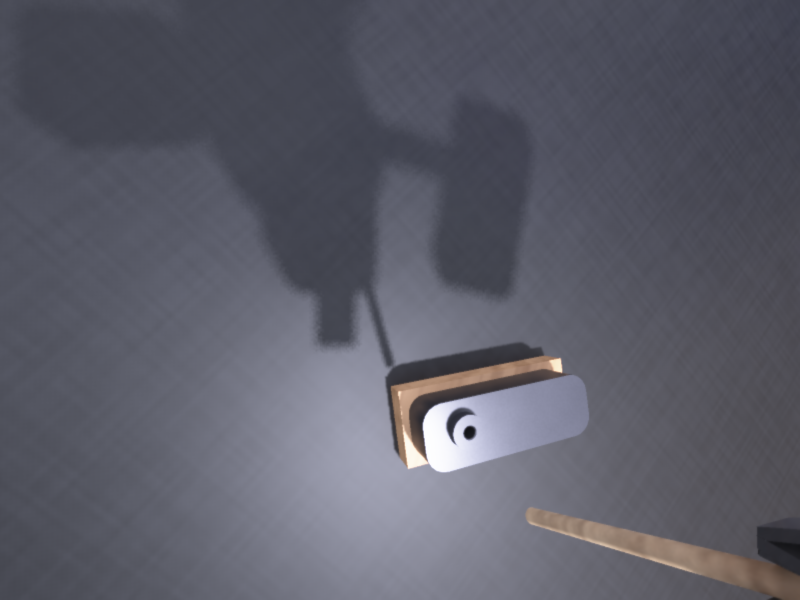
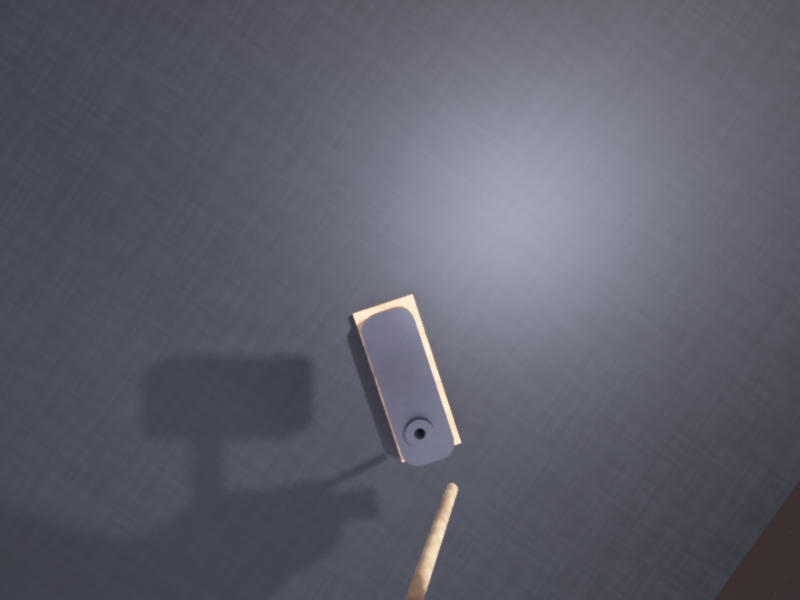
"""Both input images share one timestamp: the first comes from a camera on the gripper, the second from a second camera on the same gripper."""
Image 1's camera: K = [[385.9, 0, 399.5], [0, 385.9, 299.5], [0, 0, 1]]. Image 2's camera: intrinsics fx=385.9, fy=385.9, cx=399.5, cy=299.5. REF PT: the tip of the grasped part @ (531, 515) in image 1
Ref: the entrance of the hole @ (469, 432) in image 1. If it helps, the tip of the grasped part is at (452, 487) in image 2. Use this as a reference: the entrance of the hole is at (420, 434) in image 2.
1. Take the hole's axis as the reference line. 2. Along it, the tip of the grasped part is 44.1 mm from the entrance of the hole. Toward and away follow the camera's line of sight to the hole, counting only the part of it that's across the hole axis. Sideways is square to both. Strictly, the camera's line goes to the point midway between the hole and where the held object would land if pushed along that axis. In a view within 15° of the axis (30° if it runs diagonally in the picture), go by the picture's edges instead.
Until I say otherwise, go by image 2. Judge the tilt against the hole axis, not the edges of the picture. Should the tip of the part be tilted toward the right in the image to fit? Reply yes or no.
no
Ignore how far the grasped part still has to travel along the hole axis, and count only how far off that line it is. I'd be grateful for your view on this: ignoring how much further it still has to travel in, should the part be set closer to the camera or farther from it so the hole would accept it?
closer
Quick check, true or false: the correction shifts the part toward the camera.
True
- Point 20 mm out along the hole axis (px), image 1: (497, 451)
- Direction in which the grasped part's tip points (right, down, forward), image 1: [-0.29, 0.34, 0.89]
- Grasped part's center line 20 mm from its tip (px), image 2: (440, 522)
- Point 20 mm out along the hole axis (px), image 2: (422, 451)
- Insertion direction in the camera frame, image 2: [-0.01, -0.03, 1.00]
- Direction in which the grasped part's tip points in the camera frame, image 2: [0.31, -0.07, 0.95]
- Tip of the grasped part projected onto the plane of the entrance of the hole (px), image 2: (439, 439)
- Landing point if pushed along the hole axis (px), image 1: (459, 456)
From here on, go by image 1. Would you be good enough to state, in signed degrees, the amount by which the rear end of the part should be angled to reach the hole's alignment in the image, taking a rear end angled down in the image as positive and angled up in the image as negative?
+15°
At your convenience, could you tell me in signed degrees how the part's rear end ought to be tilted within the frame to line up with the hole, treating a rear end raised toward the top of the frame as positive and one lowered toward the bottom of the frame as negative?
-15°
